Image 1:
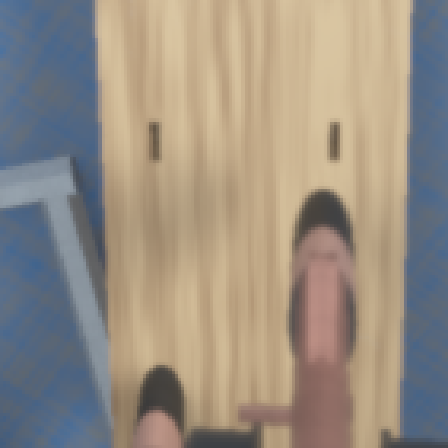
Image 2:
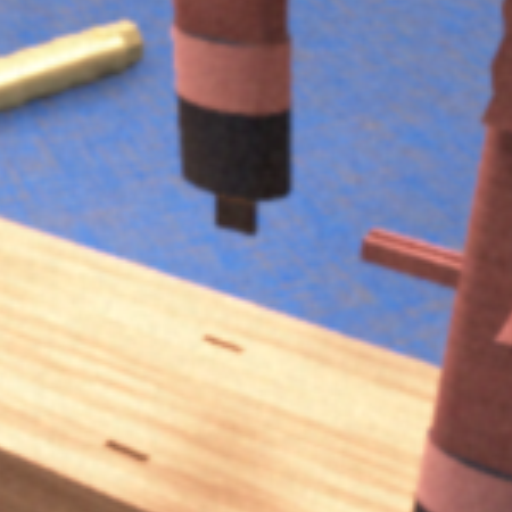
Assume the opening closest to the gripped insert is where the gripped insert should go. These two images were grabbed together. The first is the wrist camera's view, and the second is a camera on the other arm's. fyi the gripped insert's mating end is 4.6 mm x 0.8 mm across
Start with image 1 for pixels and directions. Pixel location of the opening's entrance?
(334, 141)

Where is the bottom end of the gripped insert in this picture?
(323, 221)

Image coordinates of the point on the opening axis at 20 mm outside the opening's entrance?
(348, 216)

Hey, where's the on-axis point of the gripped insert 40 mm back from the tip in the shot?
(320, 426)

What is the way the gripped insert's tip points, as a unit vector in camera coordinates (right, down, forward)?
[0.12, -0.20, 0.97]

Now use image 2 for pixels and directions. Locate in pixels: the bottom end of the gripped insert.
(236, 229)

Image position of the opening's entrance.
(223, 343)

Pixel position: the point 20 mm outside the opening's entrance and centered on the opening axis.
(233, 195)

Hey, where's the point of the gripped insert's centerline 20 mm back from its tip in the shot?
(231, 59)

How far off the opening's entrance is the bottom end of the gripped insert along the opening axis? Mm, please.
17 mm

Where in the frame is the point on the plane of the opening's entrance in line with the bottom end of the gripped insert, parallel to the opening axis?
(227, 359)

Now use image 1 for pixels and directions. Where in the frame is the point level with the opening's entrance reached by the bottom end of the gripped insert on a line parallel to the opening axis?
(314, 155)

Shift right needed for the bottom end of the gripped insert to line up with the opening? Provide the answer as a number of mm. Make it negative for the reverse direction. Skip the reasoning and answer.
3

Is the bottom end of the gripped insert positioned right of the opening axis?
No

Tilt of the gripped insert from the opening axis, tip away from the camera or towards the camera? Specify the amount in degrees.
Away, 4°

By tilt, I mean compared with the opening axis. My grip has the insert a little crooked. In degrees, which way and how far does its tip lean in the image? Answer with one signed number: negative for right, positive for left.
-3°

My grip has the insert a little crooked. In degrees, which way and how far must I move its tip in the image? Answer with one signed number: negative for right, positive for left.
3°

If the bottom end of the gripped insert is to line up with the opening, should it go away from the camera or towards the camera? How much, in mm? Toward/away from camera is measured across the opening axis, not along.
Towards, 1 mm

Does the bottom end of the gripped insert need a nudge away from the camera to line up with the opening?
No
